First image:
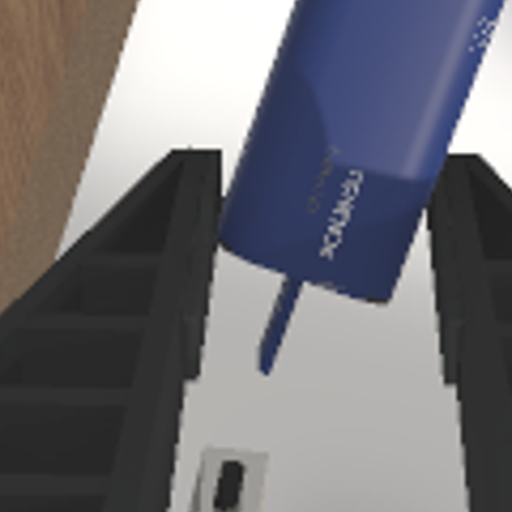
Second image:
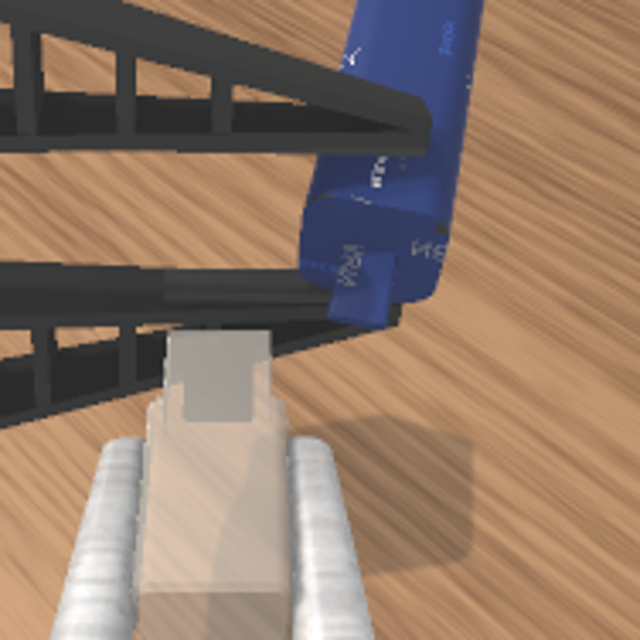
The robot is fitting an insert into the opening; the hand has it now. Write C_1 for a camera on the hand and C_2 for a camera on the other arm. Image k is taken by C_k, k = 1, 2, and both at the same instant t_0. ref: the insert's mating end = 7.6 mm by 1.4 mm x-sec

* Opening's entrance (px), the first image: (229, 485)
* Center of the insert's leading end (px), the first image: (263, 363)
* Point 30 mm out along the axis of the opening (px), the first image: (254, 195)
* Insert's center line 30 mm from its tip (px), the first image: (363, 92)
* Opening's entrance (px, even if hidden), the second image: (219, 349)
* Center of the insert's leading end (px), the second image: (356, 322)
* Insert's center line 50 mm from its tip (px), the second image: (408, 65)
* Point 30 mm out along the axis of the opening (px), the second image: (222, 215)
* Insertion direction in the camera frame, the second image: [0.00, 0.64, -0.77]
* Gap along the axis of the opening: 4 mm
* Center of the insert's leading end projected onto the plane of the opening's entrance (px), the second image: (358, 341)
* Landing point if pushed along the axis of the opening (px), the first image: (260, 394)
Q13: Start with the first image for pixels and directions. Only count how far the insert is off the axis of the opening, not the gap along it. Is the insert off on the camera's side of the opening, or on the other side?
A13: the other side
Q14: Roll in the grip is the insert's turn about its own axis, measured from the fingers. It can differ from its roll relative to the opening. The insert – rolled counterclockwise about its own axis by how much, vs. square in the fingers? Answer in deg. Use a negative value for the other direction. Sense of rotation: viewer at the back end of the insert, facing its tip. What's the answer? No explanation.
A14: 3
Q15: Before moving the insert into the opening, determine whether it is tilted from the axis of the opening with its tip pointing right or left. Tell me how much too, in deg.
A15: Left, 14°
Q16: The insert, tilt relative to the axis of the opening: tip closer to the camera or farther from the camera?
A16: Closer
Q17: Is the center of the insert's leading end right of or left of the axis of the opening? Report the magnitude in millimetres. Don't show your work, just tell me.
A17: Right, 2 mm
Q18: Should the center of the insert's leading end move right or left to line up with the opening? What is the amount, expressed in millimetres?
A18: Left, 2 mm
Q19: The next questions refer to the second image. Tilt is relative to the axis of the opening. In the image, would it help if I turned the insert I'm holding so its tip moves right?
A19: Yes
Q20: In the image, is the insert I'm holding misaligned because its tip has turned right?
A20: No
